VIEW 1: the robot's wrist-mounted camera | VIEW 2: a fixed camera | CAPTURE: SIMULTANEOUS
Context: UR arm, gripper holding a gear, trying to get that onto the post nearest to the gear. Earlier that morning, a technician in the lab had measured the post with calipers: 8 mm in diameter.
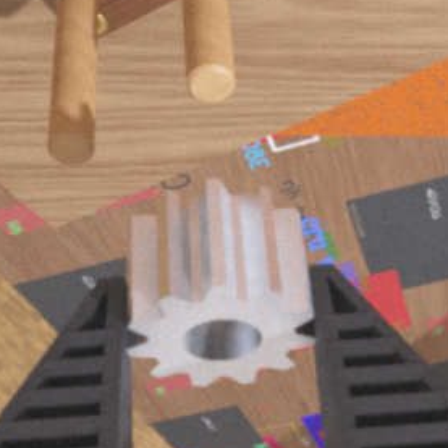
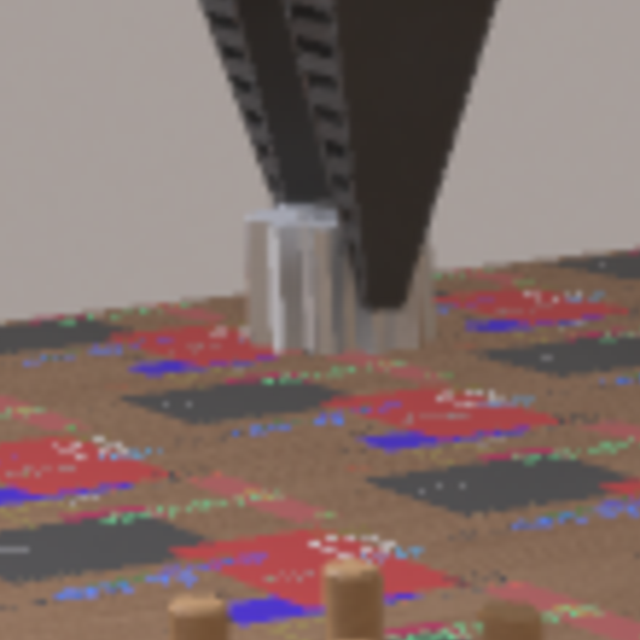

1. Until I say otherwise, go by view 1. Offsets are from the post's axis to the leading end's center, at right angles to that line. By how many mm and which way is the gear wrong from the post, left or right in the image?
0.9 mm left

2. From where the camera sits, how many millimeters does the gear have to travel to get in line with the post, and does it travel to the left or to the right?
0.9 mm, to the right
